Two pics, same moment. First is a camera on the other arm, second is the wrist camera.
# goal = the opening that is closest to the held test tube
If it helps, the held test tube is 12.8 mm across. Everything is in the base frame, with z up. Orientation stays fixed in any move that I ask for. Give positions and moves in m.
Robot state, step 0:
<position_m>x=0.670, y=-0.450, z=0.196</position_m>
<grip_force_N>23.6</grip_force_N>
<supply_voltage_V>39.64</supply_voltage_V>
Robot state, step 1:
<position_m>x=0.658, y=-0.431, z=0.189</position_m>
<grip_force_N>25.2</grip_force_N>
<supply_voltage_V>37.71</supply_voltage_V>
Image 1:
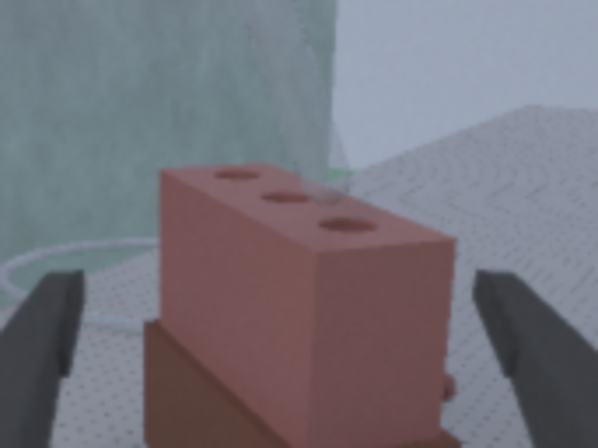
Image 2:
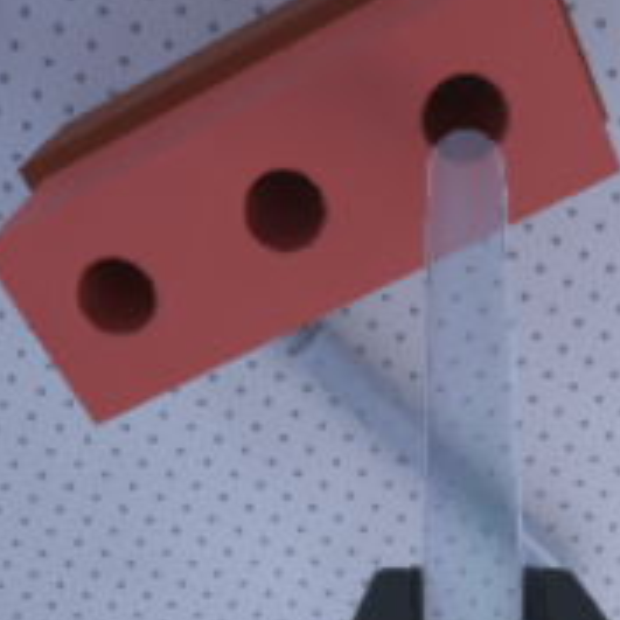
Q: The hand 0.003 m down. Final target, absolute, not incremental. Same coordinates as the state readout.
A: x=0.658, y=-0.431, z=0.186
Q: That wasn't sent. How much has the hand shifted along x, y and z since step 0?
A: x=-0.012, y=0.019, z=-0.007
